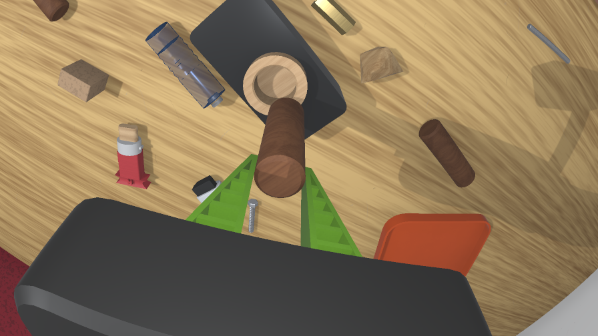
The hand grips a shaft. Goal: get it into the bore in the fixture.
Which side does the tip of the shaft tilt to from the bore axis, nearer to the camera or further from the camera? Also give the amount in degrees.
0°
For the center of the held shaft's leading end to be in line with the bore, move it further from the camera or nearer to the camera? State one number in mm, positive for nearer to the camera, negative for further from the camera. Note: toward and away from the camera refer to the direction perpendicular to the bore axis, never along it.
15
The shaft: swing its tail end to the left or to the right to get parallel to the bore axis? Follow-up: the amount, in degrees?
0°
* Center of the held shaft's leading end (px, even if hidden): (286, 113)
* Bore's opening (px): (275, 86)
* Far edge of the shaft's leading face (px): (284, 126)
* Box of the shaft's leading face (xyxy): [271, 99, 301, 126]
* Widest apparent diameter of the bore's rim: 43 px
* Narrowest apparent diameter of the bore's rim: 40 px
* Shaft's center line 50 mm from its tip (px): (282, 148)
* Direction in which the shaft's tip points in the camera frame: [0.01, -0.52, 0.85]
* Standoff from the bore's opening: 5 mm
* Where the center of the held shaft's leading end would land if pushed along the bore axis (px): (286, 110)
